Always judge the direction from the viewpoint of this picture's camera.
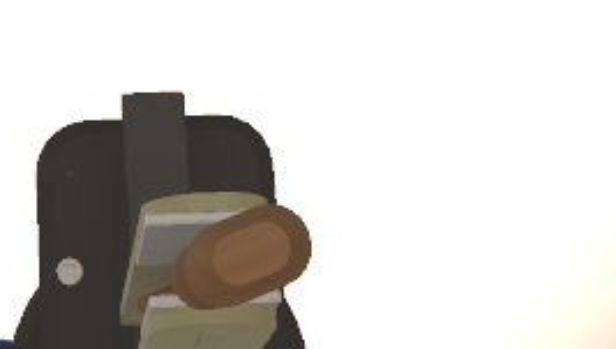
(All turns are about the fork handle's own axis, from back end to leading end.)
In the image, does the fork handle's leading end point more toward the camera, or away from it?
Toward
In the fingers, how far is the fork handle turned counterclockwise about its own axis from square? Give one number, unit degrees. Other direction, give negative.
+19
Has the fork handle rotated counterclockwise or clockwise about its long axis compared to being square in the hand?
Counterclockwise
